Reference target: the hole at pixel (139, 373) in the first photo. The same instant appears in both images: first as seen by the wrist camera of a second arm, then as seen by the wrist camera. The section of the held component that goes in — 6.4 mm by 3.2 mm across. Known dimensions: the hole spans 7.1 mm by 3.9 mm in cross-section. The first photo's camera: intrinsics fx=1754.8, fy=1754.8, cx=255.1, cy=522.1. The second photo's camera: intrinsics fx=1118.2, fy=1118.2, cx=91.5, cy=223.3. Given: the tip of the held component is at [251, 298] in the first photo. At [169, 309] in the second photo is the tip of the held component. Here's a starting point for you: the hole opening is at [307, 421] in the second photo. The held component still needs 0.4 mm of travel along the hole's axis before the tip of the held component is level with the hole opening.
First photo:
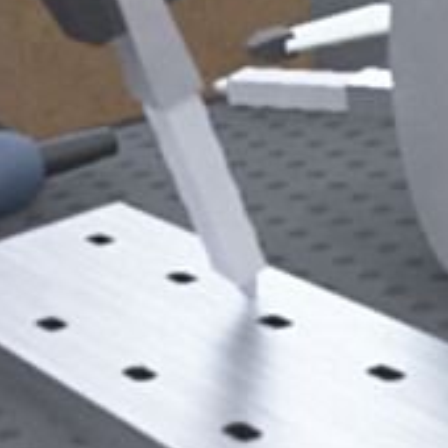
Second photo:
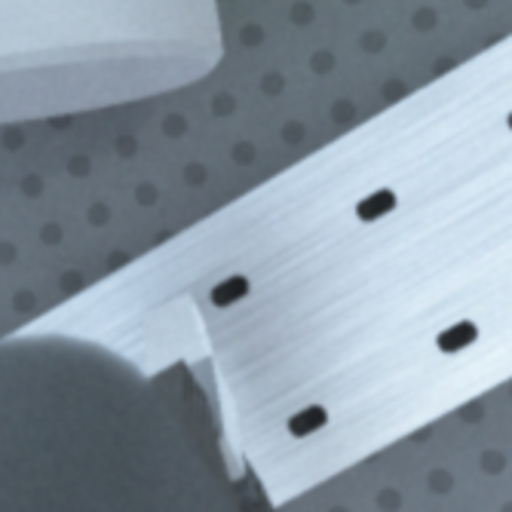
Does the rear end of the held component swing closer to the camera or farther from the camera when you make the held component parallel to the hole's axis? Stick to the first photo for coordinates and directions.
Farther
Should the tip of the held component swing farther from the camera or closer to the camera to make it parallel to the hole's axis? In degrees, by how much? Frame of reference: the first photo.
8° closer
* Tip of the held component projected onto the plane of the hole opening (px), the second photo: [169, 309]
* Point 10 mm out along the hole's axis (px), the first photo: [130, 316]
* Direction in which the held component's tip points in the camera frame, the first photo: [0.33, 0.73, 0.59]
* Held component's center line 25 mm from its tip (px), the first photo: [202, 176]
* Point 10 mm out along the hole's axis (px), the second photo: [310, 431]
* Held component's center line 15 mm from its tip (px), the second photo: [175, 336]
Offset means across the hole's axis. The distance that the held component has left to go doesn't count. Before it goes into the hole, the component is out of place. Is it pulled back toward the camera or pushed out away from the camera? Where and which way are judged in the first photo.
Pushed out
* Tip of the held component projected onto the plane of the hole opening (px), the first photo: [252, 300]
